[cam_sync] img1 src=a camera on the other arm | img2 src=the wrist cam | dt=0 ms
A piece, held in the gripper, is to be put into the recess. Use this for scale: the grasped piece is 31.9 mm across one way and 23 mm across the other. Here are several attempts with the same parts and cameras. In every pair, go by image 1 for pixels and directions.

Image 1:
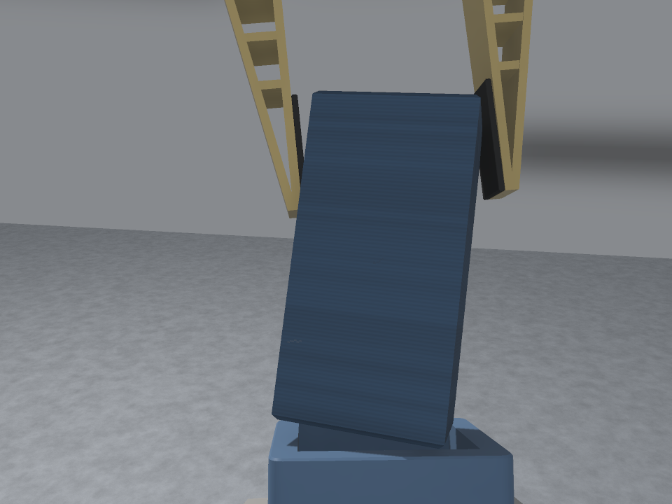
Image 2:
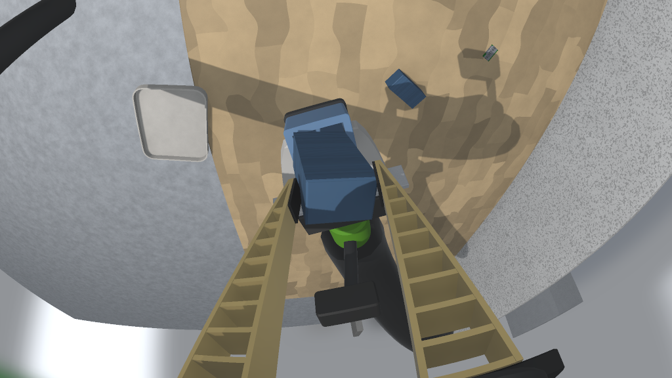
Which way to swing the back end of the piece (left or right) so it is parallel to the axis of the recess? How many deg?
Left, 7°
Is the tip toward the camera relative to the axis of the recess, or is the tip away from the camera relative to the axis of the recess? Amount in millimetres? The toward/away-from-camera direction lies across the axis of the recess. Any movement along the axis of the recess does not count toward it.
0 mm
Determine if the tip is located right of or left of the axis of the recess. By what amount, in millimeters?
Left, 3 mm

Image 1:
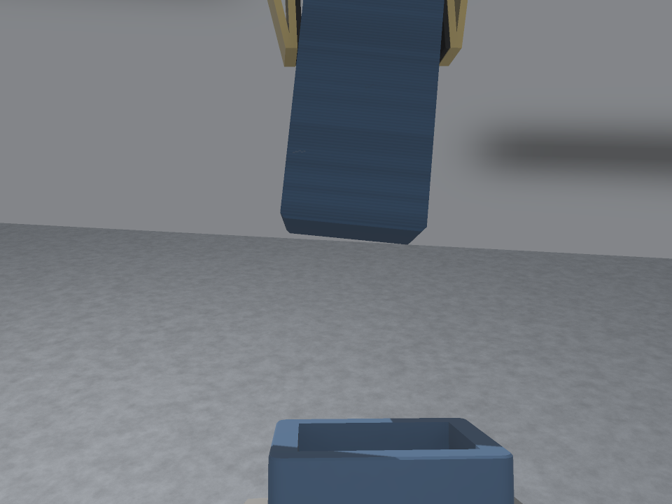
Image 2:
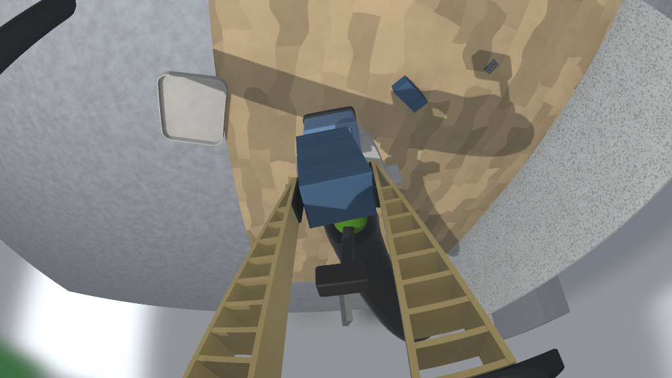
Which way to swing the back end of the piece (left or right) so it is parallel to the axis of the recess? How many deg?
Left, 5°
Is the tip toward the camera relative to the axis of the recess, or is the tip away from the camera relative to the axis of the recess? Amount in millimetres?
Away, 19 mm
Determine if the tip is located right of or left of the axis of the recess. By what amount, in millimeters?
Left, 6 mm

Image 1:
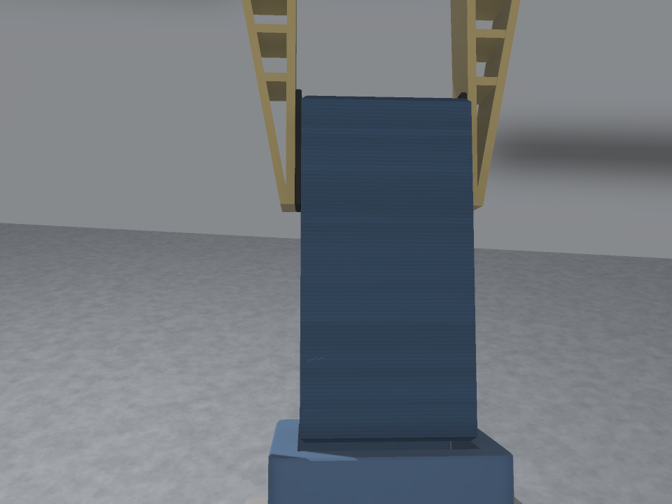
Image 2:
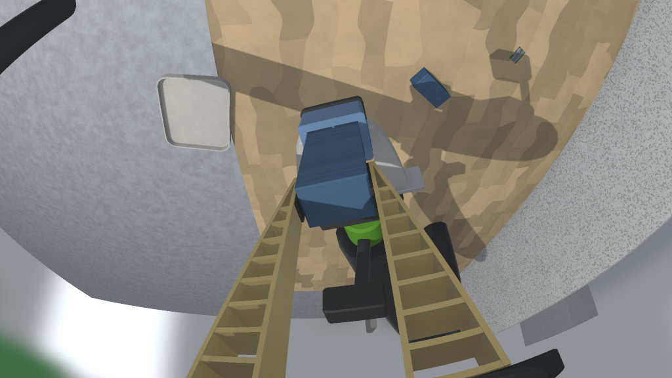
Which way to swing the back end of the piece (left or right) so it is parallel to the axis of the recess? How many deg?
0°
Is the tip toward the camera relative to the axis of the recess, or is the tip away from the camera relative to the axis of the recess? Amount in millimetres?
0 mm
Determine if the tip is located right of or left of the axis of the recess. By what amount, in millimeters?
0 mm

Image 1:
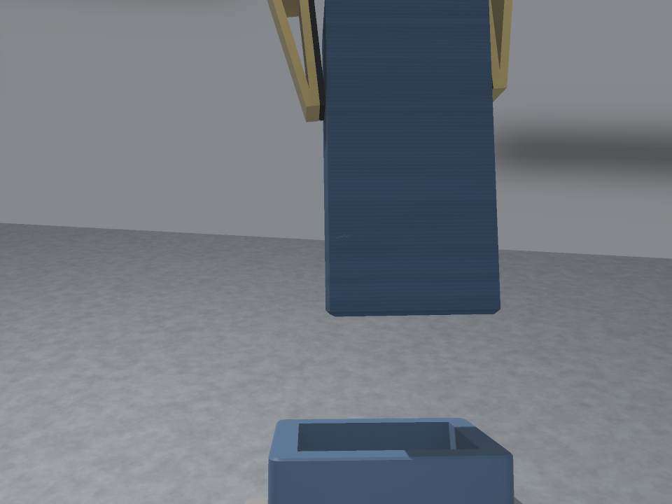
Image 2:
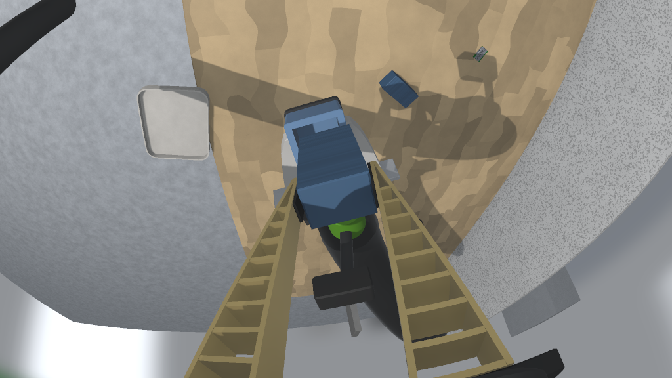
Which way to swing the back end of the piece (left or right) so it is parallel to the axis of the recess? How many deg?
Right, 1°
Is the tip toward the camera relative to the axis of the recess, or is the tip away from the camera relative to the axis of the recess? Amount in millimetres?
Away, 3 mm
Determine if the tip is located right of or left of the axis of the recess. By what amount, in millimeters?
Right, 5 mm

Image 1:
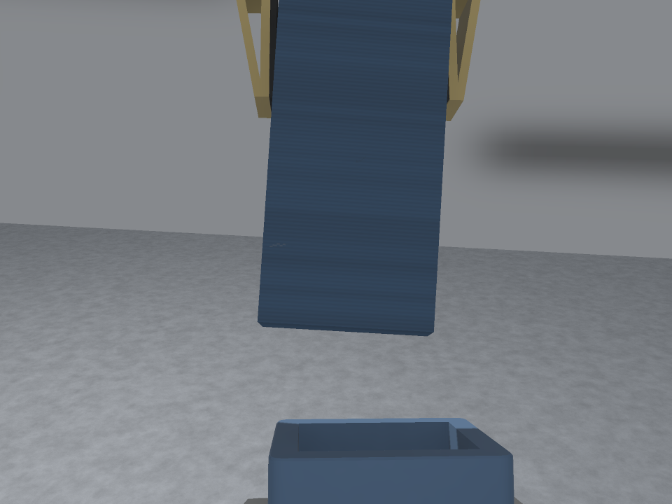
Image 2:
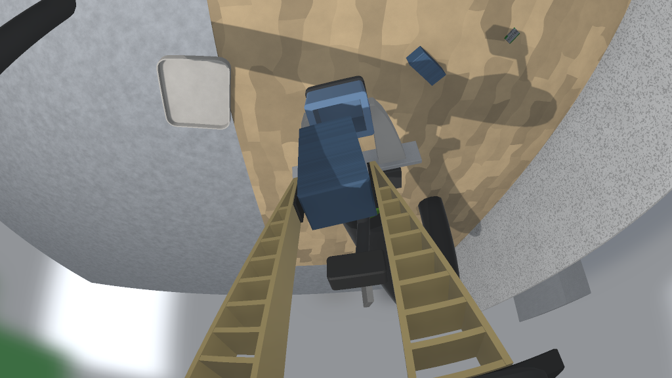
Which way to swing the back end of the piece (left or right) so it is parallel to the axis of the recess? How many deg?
Left, 4°
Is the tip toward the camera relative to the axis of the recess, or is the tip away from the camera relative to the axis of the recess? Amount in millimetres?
Toward, 1 mm
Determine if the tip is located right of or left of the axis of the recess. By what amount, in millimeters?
Left, 8 mm

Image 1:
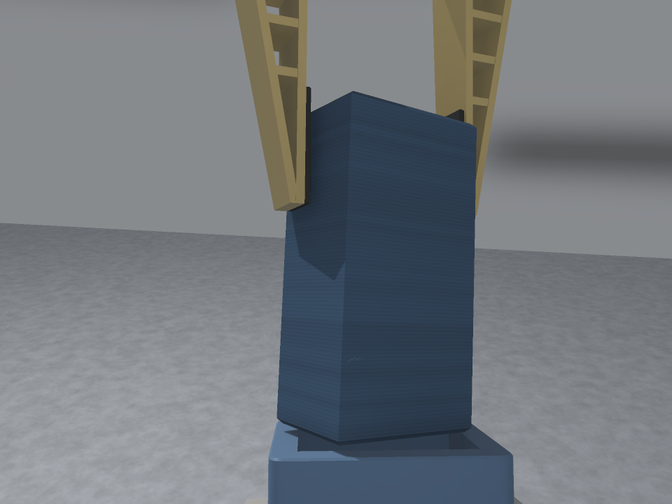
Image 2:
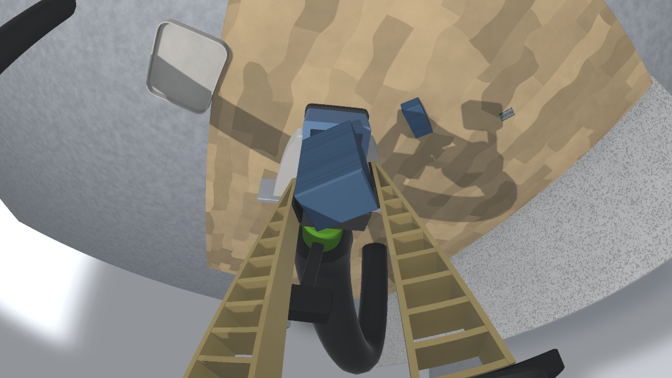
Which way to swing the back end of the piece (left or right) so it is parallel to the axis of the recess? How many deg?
Left, 2°
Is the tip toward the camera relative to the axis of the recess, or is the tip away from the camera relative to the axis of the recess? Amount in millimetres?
Away, 3 mm
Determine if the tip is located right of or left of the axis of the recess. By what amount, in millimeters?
Left, 2 mm
